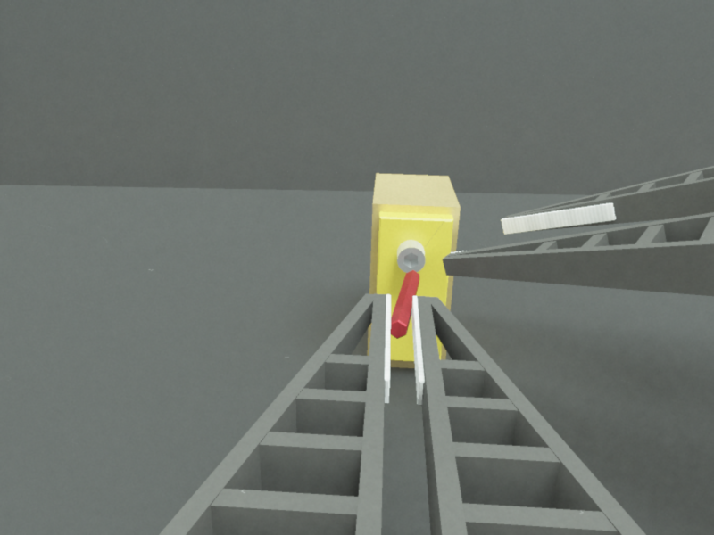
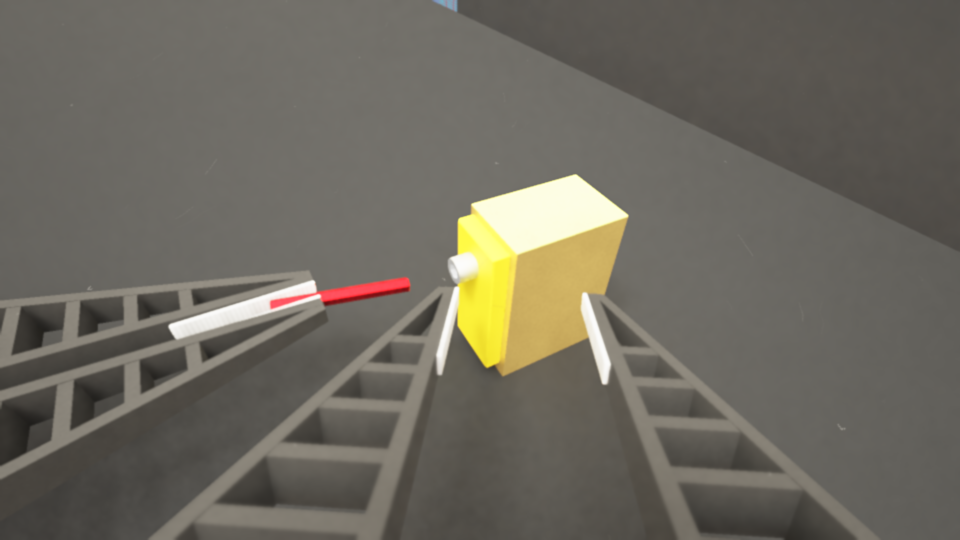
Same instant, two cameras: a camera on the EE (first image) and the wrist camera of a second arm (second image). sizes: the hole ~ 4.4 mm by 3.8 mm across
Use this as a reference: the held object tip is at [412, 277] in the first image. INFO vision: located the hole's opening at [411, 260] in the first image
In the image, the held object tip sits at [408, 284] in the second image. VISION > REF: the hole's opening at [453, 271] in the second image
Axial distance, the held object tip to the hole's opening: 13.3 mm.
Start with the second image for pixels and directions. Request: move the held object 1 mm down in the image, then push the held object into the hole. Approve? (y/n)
No. Tilt the held object's rear end 8.8 deg down in the image, pivoting on its tip. Then make that move, and guide it straight in.
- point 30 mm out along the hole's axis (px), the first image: [415, 310]
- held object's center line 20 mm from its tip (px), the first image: [404, 305]
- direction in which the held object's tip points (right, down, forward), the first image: [0.18, -0.28, 0.94]
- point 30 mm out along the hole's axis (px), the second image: [346, 307]
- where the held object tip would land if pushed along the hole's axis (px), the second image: [453, 269]
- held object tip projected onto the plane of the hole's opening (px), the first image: [411, 257]
